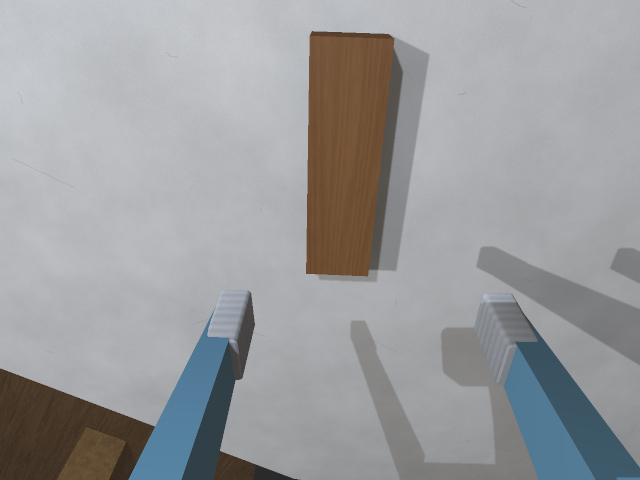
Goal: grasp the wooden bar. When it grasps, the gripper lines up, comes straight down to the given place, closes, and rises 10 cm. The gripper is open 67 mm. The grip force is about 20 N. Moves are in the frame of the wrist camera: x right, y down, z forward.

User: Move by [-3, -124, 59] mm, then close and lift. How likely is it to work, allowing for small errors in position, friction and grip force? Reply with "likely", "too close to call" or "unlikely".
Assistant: unlikely
